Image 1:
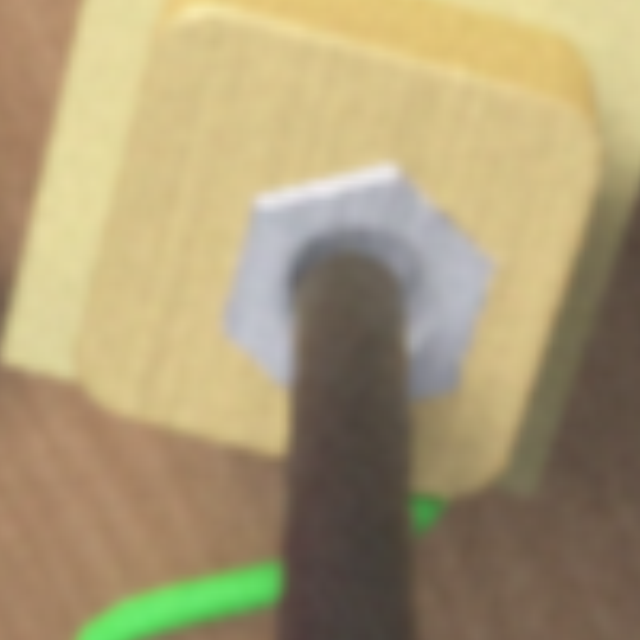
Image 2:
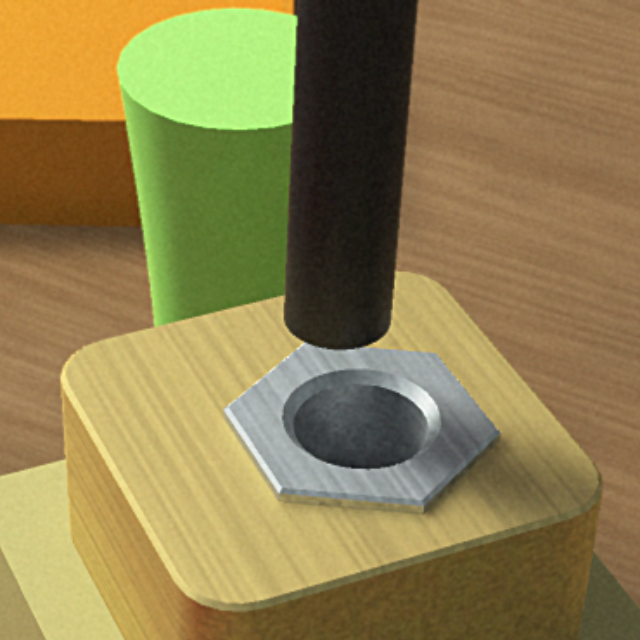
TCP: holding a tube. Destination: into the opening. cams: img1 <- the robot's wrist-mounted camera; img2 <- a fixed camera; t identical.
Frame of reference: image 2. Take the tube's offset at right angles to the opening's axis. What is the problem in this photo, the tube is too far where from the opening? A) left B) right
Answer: A
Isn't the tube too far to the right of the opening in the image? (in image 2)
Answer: No
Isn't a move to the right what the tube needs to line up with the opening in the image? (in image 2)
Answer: Yes
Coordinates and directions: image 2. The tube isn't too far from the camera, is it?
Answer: Yes, it is.
